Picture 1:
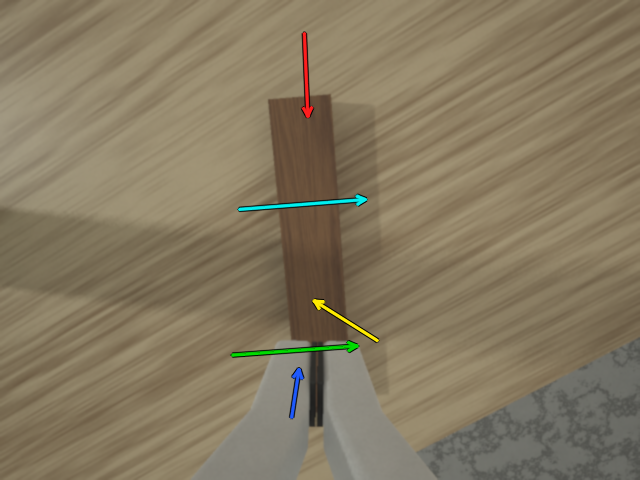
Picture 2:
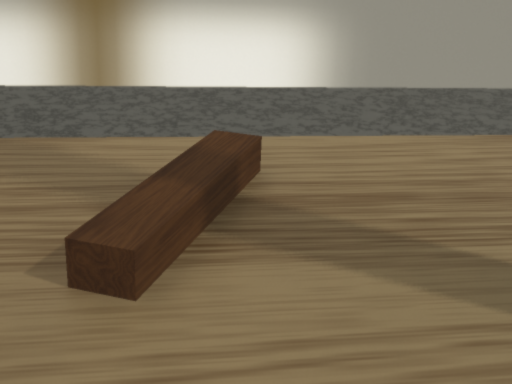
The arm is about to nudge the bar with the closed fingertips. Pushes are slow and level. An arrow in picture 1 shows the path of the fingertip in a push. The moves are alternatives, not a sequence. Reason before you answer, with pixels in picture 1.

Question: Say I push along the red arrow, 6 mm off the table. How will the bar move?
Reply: Center of mass: [313, 260]
Path: [304, 33] to [307, 116]
The line of the push goes through the center of mass.
That leaves almost no lever to turn it.
Answer: It slides along with almost no turn.

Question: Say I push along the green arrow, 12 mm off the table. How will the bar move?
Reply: Center of mass: [313, 260]
Path: [232, 355] to [356, 345]
Looking along the push, its line passes 65 mm right of the center of mass.
Pushing on the right turns it counterclockwise.
Answer: It slides, and turns counterclockwise by about 25° (seen from above).
